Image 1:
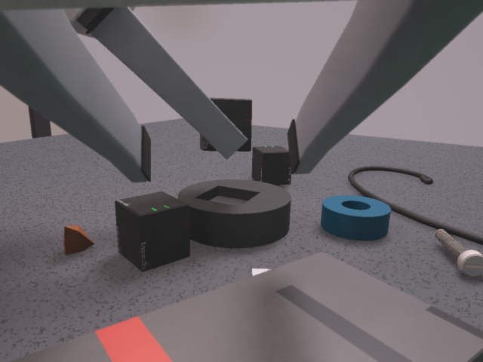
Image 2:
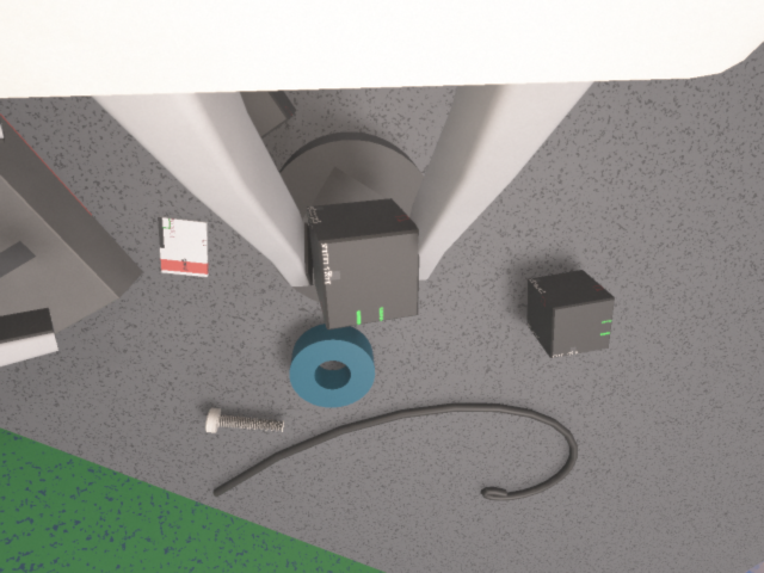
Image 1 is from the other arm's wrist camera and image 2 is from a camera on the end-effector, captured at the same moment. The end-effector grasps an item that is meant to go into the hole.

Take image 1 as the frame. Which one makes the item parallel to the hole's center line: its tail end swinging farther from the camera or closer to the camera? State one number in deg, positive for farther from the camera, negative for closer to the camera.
-10

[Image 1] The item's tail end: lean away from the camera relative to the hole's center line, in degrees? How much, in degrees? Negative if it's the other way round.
+10

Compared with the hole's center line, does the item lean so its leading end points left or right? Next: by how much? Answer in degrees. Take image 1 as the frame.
0°

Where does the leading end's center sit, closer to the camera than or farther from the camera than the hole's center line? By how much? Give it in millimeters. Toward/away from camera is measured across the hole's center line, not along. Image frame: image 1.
0 mm

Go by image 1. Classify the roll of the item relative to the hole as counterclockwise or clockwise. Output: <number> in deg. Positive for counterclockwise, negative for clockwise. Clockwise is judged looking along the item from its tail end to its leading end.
+35
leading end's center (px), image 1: [224, 150]
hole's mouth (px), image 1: [228, 195]
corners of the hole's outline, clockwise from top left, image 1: [193, 198], [218, 185], [260, 192], [239, 206]
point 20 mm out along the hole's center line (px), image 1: [228, 169]
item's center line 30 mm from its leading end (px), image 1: [224, 109]
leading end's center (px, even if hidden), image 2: [351, 241]
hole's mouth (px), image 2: [348, 221]
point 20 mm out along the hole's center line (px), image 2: [349, 236]
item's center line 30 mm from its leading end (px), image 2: [368, 273]
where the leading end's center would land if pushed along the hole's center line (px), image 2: [349, 215]
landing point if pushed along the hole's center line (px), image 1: [223, 194]

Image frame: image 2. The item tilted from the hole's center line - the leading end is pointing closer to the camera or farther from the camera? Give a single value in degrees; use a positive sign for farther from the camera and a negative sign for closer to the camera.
-2

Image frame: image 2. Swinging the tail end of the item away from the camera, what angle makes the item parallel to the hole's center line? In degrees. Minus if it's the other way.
-2

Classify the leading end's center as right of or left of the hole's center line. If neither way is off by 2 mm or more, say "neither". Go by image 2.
neither
